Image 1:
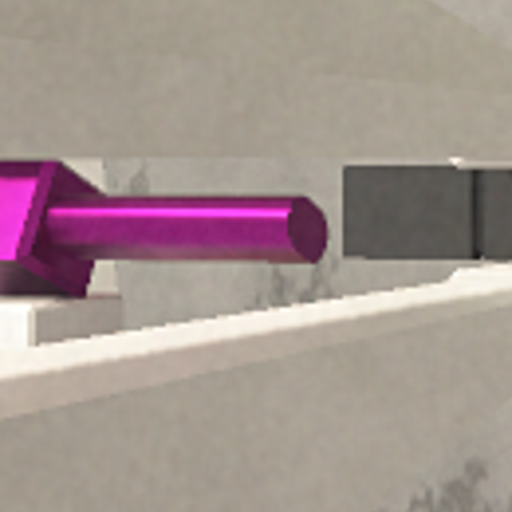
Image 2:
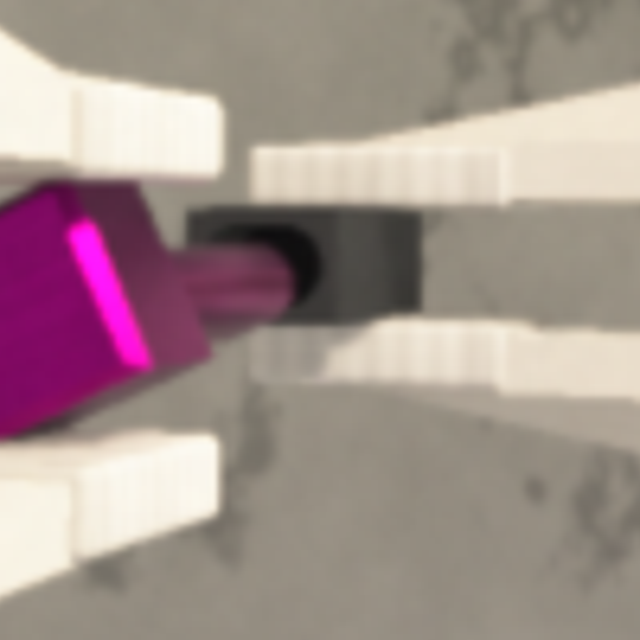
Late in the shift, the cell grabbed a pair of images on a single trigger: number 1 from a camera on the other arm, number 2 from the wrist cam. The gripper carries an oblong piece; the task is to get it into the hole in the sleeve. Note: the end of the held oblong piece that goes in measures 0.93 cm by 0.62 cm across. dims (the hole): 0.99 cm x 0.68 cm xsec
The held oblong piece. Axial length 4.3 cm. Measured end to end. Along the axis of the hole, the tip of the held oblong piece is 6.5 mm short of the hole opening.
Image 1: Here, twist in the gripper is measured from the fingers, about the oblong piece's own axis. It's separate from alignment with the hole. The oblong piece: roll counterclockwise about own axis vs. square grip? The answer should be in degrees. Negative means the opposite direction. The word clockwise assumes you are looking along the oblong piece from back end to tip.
25.2
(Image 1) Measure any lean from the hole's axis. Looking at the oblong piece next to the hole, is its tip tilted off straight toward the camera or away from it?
Its tip is tilted off toward the camera.
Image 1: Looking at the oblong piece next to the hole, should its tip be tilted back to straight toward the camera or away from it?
Its tip should be tilted back away from the camera.
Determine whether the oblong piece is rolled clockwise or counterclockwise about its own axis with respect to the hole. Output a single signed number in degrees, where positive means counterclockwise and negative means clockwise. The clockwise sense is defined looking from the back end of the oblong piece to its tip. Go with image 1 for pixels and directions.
24.4
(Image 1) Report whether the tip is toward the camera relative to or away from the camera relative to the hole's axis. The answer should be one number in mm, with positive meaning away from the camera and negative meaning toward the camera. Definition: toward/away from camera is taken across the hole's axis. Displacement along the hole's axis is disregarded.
0.6
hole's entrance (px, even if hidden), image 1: (363, 210)
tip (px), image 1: (308, 229)
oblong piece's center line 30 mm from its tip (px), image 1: (66, 227)
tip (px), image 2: (235, 294)
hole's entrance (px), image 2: (260, 266)
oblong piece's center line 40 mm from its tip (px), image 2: (27, 311)
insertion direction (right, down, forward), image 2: [0.25, 0.02, 0.97]
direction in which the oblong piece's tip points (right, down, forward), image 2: [0.33, 0.01, 0.94]
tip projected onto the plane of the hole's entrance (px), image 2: (254, 292)
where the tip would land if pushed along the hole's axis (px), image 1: (365, 229)
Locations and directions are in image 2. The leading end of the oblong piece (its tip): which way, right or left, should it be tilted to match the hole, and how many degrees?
Left, 4.7°
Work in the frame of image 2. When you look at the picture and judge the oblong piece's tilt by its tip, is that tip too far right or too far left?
The tip is too far right.
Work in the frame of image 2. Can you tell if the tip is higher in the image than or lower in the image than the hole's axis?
lower
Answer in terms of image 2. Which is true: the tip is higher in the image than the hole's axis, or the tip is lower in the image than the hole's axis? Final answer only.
lower
